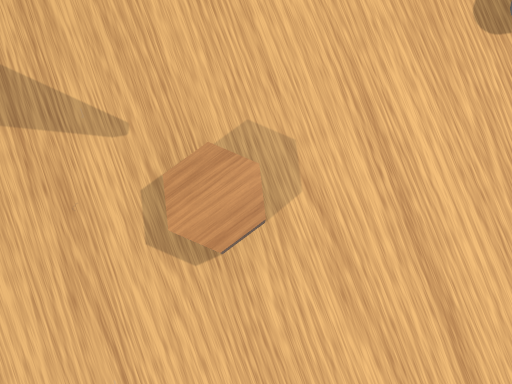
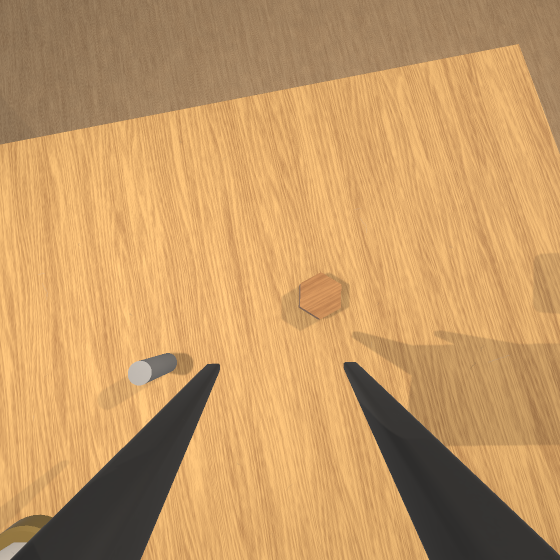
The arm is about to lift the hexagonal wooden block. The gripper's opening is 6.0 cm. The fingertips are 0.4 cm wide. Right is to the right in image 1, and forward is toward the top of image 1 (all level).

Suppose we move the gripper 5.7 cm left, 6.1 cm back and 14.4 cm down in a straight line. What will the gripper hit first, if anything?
Nothing
